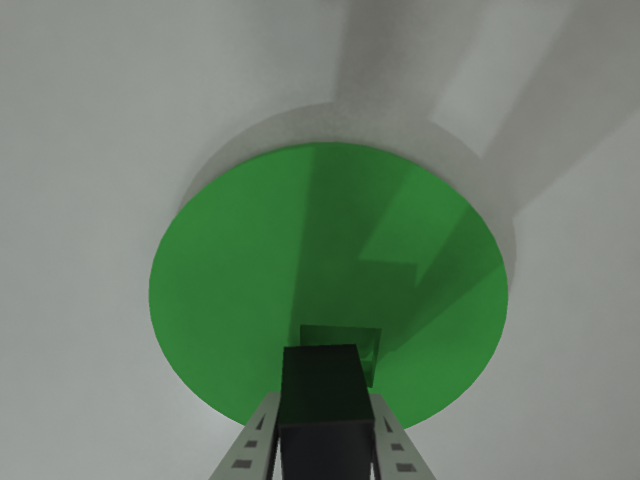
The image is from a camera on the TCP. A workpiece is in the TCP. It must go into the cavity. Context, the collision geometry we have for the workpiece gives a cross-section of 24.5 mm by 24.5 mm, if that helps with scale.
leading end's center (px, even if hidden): (320, 372)
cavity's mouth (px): (338, 357)
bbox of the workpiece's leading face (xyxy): [285, 343, 354, 399]
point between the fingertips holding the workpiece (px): (324, 399)
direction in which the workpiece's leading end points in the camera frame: [-0.06, -0.35, 0.93]
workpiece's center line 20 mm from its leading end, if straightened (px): (318, 425)
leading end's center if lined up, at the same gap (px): (338, 364)
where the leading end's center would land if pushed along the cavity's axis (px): (320, 365)
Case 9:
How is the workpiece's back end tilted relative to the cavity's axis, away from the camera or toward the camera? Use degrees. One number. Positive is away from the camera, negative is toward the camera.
-2.8
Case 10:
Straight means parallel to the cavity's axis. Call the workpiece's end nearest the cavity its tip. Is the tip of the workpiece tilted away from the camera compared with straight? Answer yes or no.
yes
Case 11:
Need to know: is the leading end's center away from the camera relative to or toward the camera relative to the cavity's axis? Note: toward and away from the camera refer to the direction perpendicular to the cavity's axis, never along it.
away
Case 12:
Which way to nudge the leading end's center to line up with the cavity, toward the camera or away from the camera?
toward
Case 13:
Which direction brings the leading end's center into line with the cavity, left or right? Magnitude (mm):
6.5 mm right
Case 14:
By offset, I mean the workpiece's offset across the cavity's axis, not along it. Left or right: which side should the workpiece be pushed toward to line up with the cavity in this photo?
right
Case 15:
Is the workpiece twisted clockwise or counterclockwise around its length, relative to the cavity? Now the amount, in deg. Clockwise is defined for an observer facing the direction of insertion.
2.8 degrees counterclockwise
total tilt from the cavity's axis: 5.4 degrees
